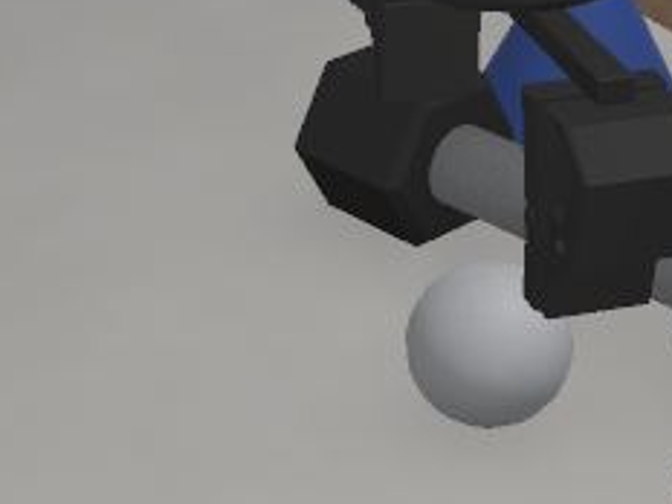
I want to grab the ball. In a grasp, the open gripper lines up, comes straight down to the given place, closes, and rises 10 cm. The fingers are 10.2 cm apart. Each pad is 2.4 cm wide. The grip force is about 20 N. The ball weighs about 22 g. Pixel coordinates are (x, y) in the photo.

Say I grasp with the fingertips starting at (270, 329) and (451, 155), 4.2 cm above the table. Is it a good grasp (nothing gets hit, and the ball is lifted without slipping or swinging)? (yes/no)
no
